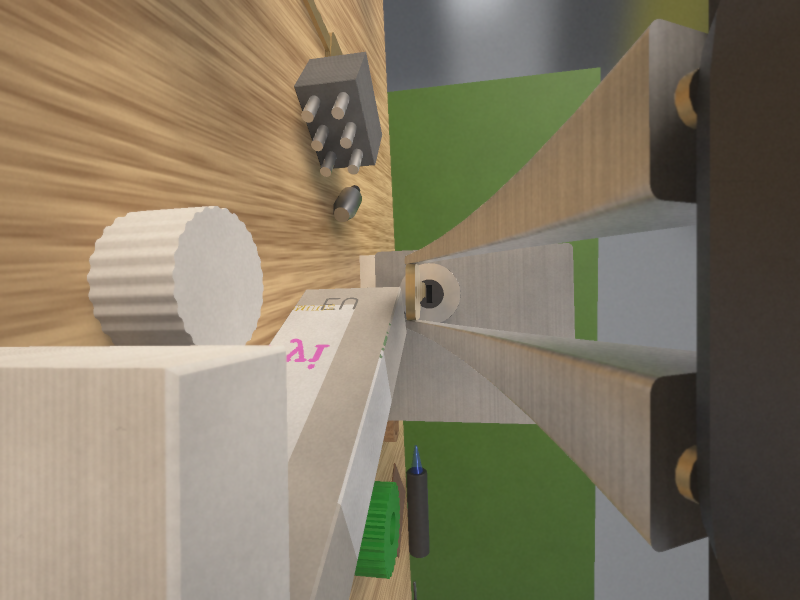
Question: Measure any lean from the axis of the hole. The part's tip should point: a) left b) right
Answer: b
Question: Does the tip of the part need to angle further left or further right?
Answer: Further right
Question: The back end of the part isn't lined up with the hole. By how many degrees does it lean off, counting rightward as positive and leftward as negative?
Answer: +2°
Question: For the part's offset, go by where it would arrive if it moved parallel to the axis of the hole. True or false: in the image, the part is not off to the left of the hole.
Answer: False
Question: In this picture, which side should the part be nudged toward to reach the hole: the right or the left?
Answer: It should be nudged toward the right.
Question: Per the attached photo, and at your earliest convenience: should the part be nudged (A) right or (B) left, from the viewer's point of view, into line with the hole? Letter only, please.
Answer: A
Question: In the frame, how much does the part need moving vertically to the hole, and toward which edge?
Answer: 1 mm, toward the bottom edge
